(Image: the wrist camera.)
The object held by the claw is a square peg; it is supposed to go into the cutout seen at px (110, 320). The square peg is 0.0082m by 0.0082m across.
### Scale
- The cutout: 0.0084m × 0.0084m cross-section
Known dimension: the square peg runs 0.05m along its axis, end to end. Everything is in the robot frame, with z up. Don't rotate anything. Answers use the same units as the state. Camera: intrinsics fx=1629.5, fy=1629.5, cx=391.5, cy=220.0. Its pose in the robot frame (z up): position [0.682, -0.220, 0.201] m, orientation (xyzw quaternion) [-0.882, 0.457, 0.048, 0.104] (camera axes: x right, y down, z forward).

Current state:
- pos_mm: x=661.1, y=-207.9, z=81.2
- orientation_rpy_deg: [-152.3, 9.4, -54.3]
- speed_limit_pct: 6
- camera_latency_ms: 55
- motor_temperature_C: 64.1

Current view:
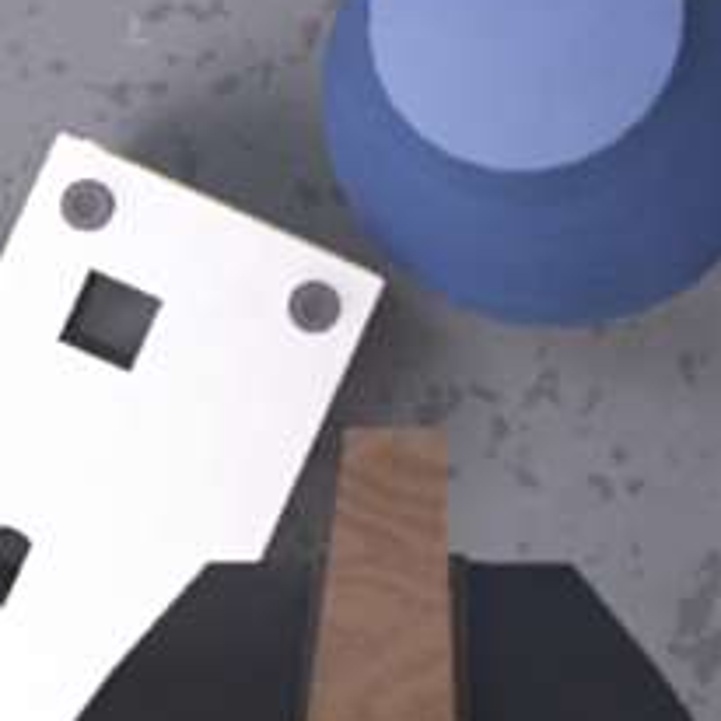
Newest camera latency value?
55 ms
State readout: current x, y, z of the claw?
x=661.1, y=-207.9, z=81.2
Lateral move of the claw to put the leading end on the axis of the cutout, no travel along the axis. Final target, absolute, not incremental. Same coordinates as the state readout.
x=655.7, y=-181.0, z=89.8
